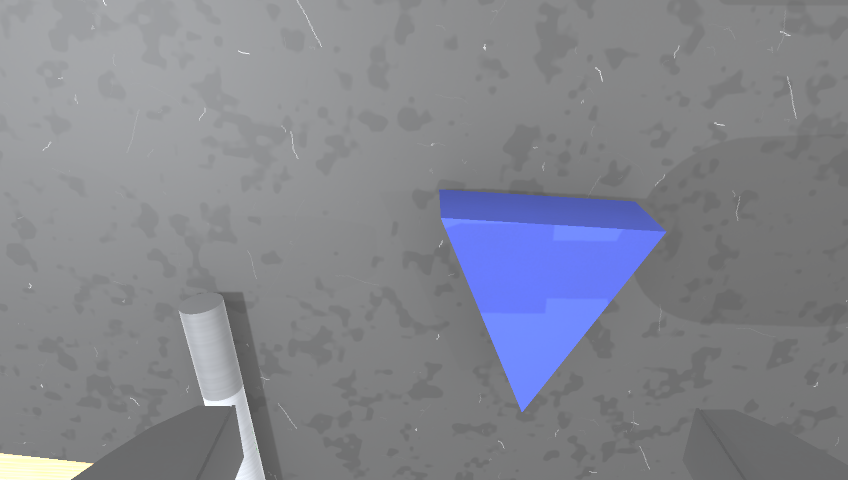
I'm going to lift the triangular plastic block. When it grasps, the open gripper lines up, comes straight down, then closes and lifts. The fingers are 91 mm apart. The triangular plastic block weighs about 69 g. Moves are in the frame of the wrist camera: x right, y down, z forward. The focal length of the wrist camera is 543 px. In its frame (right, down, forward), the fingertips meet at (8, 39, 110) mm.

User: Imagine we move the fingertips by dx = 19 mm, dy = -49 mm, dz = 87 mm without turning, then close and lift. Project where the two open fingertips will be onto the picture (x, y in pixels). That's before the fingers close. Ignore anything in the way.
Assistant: (372, 211) and (622, 212)

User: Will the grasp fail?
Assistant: Yes.
